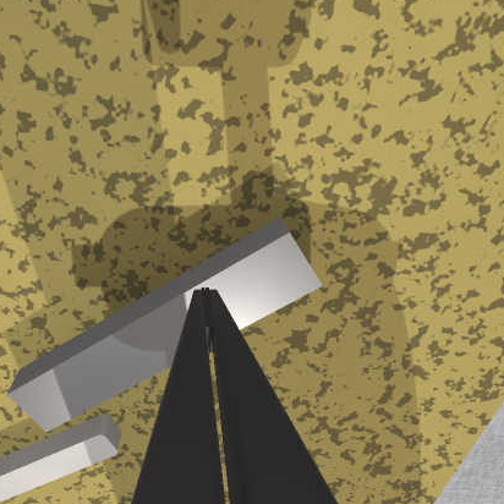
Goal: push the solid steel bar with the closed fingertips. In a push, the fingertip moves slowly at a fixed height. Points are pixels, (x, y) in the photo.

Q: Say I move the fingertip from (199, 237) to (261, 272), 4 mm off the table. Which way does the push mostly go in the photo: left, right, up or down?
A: right

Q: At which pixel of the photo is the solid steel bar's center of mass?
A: (154, 332)

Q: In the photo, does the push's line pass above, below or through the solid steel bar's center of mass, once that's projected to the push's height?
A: Above it

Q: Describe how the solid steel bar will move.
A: It slides, and turns clockwise by about 15° (seen from above).
